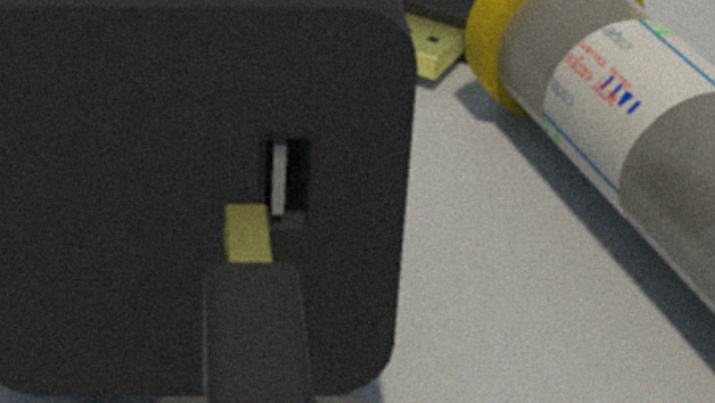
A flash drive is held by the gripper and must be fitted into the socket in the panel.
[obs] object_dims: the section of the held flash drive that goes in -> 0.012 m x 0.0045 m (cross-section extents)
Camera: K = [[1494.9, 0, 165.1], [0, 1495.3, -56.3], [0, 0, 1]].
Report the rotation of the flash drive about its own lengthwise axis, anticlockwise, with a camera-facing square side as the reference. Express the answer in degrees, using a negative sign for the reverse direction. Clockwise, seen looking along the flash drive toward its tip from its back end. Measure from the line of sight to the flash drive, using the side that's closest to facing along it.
-5
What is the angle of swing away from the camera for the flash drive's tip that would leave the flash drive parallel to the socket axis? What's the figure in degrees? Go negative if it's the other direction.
0
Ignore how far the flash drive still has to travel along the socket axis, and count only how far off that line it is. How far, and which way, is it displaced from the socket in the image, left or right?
6 mm left
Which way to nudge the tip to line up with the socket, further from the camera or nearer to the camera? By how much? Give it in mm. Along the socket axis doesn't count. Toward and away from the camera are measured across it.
Nearer, 1 mm
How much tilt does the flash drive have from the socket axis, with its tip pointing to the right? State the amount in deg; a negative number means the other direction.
0
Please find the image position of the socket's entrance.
(287, 184)
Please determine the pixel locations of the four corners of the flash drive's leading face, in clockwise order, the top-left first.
(224, 202), (266, 202), (263, 291), (222, 291)
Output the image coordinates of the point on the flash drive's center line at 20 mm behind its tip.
(253, 375)
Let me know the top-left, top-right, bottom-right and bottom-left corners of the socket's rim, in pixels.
(266, 138), (312, 138), (307, 229), (263, 229)
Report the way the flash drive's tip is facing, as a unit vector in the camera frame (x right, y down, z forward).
[0.00, -0.44, 0.90]
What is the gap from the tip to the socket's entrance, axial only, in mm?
10 mm
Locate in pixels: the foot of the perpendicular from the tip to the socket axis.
(294, 239)
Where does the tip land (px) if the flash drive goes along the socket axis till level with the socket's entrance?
(239, 192)
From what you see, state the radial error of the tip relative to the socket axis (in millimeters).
6 mm
